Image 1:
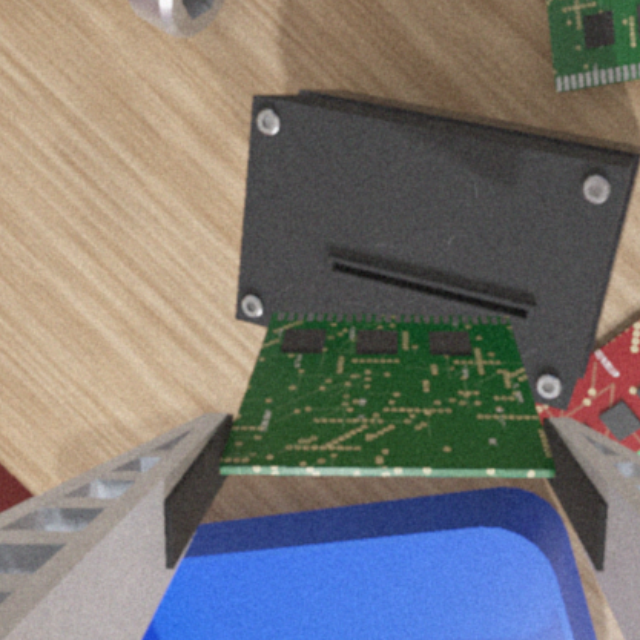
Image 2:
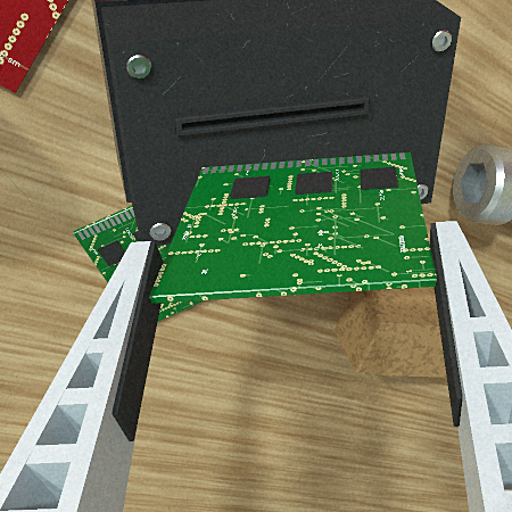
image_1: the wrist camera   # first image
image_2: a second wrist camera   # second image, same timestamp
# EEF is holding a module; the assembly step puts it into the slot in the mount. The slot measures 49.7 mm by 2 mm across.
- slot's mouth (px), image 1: (426, 289)
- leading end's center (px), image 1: (391, 317)
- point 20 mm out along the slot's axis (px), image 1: (398, 310)
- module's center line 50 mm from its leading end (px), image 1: (388, 455)
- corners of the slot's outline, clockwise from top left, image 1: (332, 261), (527, 310), (525, 318), (331, 269)
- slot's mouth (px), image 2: (276, 117)
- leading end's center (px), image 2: (305, 162)
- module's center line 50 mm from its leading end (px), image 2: (292, 278)
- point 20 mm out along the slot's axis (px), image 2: (299, 152)
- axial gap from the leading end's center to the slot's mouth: 25.2 mm
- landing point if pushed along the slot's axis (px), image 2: (276, 116)
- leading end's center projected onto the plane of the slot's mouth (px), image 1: (426, 289)

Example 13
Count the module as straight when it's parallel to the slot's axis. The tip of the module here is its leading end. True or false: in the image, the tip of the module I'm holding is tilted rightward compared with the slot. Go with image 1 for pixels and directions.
False

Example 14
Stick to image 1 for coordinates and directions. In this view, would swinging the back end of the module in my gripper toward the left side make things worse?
No

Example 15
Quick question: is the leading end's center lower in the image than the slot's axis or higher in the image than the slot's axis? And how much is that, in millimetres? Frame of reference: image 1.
lower, 0.1 mm

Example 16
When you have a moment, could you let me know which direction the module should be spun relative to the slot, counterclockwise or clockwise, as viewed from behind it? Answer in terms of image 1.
Clockwise

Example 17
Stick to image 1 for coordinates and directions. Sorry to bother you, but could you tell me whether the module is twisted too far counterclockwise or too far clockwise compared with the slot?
Counterclockwise

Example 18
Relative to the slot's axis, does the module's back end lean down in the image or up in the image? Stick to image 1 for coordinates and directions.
down
